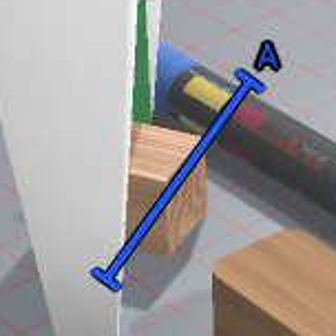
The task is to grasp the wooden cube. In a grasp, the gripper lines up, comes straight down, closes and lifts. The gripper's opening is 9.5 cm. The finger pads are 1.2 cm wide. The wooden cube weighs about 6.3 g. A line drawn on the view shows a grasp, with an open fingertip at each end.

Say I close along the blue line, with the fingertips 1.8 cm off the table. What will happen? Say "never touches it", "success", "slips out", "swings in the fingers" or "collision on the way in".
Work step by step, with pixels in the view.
Open fingertips: (106, 279) and (249, 81)
Way in: clear.
The fingers overlap it by 0.4 cm from their tips.
Width at the pads: 2.1 cm
Once gripped, the pads press on it head-on.
Weight: about 6.3 g
Center of mass: (146, 187), 0.9 cm horizontally from the middle of where it's gripped
The pads can hold that.
Answer: success
